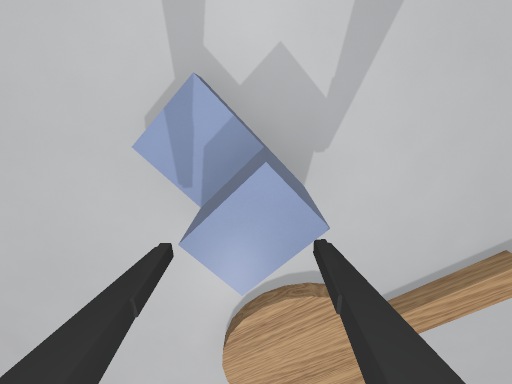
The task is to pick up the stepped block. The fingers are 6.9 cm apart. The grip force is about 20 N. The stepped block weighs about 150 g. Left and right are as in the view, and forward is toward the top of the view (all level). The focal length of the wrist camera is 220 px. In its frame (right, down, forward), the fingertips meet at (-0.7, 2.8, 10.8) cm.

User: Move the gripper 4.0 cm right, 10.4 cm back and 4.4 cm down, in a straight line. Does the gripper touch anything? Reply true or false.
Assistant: true

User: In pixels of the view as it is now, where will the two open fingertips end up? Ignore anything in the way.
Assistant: (255, 325) and (337, 323)

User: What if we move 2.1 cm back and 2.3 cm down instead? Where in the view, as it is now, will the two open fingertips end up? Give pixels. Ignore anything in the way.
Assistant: (190, 257) and (301, 255)

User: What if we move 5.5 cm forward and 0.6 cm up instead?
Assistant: (148, 135) and (330, 129)

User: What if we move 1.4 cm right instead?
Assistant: (200, 249) and (341, 246)

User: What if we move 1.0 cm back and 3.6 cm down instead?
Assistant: (194, 230) and (299, 228)

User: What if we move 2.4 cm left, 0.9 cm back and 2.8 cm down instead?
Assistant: (153, 234) and (262, 232)

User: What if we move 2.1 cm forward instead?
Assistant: (167, 210) and (317, 206)
